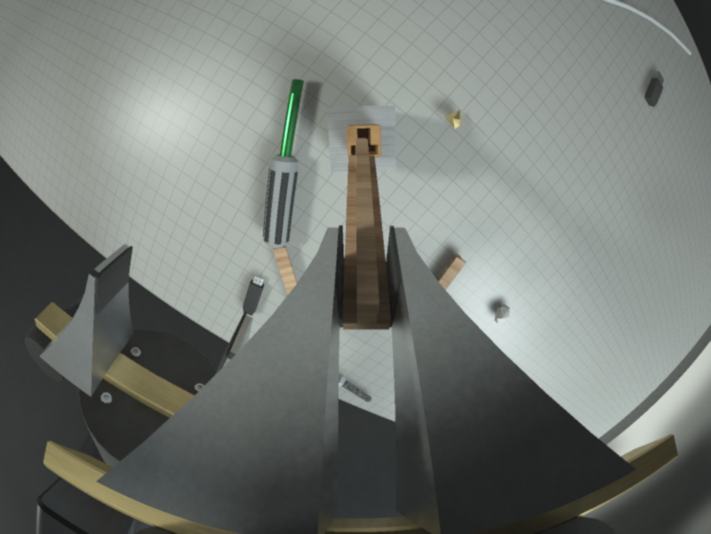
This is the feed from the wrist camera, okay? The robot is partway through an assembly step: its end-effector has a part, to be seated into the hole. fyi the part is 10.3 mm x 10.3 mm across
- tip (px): (361, 150)
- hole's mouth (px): (364, 141)
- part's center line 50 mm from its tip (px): (364, 236)
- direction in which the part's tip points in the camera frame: [0.00, -0.75, 0.66]
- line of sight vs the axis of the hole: 4°
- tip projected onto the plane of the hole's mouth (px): (360, 147)
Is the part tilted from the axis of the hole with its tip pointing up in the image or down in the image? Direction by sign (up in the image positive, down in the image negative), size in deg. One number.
21
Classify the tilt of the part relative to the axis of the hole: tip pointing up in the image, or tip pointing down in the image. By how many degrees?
up, 21°
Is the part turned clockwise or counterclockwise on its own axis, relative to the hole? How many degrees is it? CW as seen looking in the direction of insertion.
clockwise, 2°
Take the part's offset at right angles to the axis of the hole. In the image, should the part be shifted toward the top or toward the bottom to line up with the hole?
Toward the top
